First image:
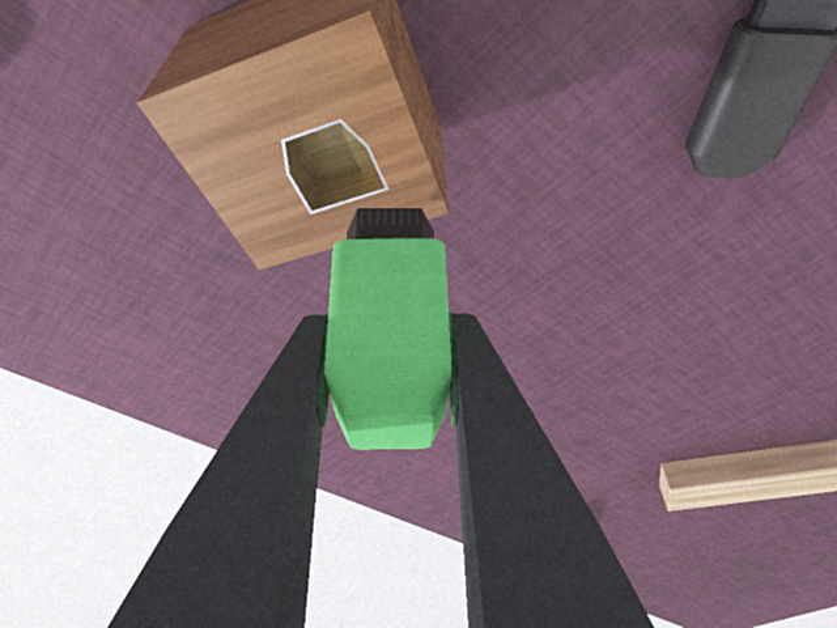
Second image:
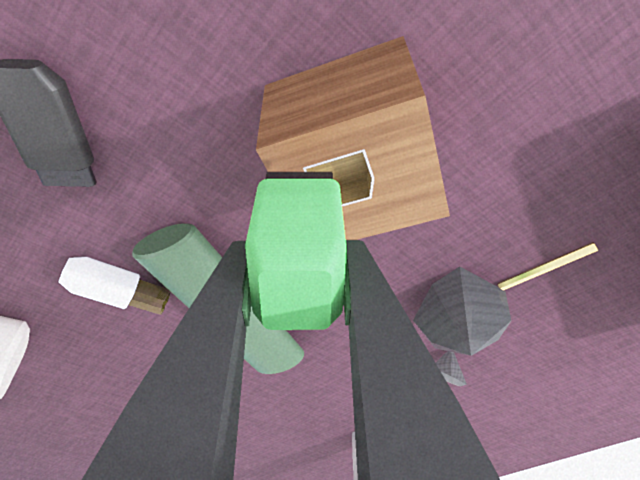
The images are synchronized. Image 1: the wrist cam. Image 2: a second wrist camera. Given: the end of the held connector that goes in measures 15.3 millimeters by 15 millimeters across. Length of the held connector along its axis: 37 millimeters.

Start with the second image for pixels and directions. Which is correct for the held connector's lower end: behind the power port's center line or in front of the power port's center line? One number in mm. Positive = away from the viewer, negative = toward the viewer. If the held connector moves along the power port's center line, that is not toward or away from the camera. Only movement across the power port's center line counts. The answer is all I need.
-6.0

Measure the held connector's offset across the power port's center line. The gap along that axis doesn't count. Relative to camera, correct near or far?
Far

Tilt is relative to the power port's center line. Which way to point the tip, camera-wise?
Toward the camera.

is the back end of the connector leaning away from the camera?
no

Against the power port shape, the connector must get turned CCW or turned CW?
CCW

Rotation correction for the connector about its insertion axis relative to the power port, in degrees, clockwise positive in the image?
-20
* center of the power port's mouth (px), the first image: x=330, y=167
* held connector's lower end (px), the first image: x=390, y=235
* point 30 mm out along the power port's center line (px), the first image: x=314, y=275
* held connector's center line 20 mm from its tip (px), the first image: x=390, y=333
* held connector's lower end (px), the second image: x=300, y=199
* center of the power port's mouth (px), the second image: x=342, y=182
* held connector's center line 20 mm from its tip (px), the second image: x=298, y=246
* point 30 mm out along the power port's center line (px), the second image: x=349, y=266
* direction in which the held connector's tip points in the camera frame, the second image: [-0.01, -0.56, 0.83]
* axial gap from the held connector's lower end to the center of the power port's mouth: 13.4 mm
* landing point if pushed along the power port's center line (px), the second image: x=300, y=165
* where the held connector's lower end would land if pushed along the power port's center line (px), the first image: x=391, y=192
